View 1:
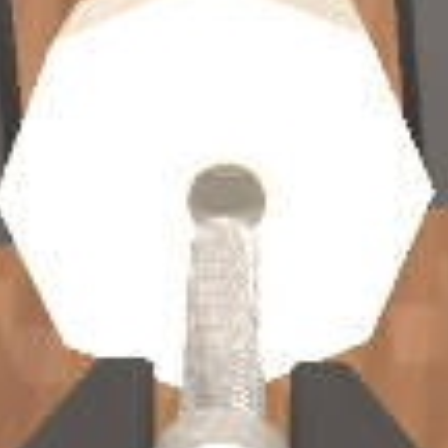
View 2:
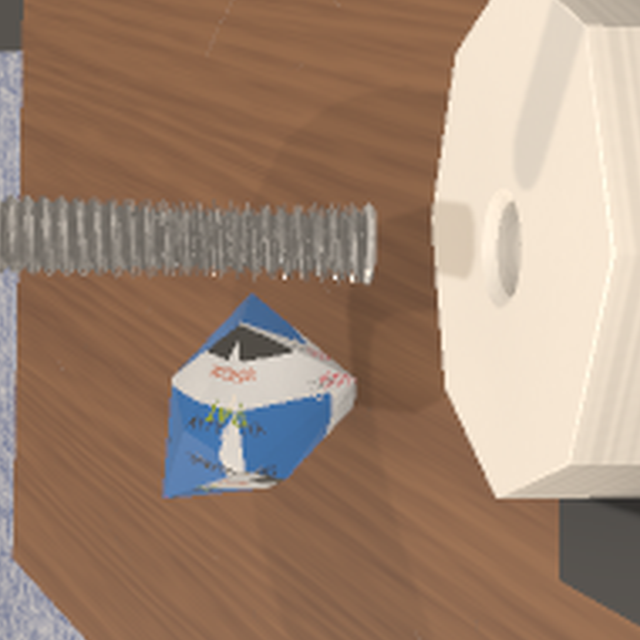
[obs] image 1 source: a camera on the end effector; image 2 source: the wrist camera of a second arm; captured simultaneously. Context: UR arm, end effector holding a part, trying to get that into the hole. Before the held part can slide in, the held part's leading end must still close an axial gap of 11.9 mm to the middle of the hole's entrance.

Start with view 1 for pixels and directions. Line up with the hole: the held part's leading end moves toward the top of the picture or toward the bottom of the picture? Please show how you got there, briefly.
Leading end at [225, 246], hole at [226, 204]
Gap along the axis ≈ 11.9 mm
Pushed straight in, it lands at [225, 221]
Its miss has a component of 17.2 px toward the bottom of the picture
Scale that way ≈ 8.3 px/mm
Offset = 17.2 / 8.3 = 2.1 mm
Answer: up
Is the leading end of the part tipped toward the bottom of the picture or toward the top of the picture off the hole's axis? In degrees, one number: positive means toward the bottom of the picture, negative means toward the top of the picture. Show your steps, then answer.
Leading end at [225, 246]
30 mm back along its center line: [223, 368]
If it were straight, that would be at [224, 326]
The difference has a component of 42.7 px toward the bottom of the picture
At about 9.89 px/mm, that's 42.7 / 9.89 = 4.3 mm
Its tail end leans asin(4.3 / 30) = 8° that way, so its leading end points toward the top of the picture
Answer: -8
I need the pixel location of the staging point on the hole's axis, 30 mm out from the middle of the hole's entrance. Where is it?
[225, 272]
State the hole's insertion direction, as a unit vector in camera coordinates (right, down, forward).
[0.04, -0.29, 0.96]
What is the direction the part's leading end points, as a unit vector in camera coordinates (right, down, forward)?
[0.04, -0.42, 0.90]
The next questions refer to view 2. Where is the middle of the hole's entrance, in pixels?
[500, 248]
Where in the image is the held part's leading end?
[372, 244]
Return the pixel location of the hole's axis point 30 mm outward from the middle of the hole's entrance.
[187, 244]
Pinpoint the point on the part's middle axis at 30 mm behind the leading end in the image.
[63, 235]
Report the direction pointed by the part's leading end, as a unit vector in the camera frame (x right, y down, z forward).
[1.00, 0.03, -0.09]
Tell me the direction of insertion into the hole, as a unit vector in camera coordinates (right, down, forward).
[1.00, 0.01, 0.05]
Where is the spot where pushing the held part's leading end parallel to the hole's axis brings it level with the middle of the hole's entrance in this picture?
[494, 245]
